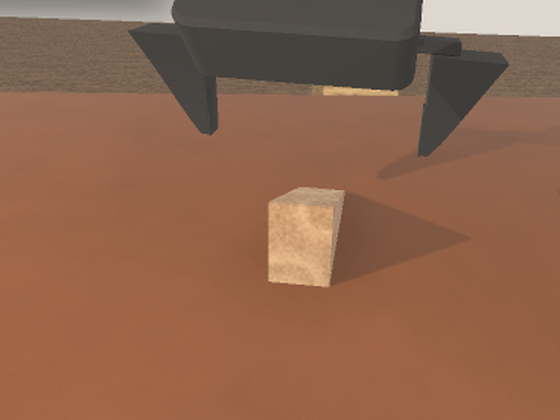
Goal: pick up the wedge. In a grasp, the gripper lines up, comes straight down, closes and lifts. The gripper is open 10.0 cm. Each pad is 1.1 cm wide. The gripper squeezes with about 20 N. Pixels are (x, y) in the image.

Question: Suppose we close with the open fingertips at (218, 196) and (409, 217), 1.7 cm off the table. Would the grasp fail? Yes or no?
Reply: No
